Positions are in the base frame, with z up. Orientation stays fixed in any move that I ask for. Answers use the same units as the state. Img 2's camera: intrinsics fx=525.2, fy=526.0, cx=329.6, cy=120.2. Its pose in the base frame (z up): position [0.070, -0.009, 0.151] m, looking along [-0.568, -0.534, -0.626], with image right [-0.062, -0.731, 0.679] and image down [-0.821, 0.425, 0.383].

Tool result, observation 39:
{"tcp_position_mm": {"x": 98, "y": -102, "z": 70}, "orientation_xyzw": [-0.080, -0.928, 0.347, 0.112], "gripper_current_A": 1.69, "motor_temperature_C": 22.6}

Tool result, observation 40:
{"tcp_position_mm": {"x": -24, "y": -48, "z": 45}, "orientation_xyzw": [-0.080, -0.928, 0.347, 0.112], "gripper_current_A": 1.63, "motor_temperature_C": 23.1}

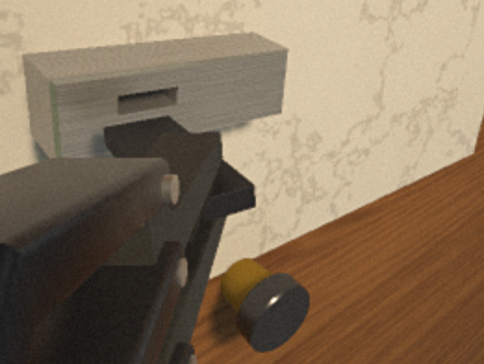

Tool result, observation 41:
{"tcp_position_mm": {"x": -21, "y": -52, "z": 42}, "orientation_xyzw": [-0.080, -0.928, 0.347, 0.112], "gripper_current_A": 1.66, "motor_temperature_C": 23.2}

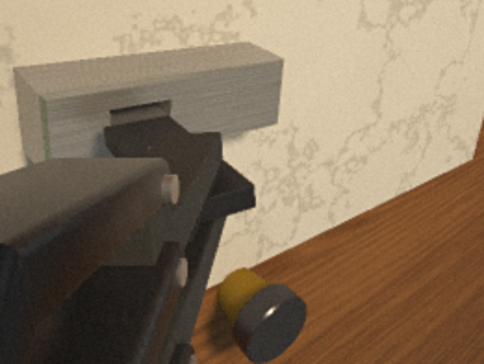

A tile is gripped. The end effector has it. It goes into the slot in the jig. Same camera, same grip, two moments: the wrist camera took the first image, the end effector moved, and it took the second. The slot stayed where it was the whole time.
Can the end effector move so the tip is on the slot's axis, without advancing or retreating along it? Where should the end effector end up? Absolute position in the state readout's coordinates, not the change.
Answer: {"x": -22, "y": -58, "z": 42}
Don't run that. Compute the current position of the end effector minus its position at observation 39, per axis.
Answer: {"x": -119, "y": 50, "z": -28}
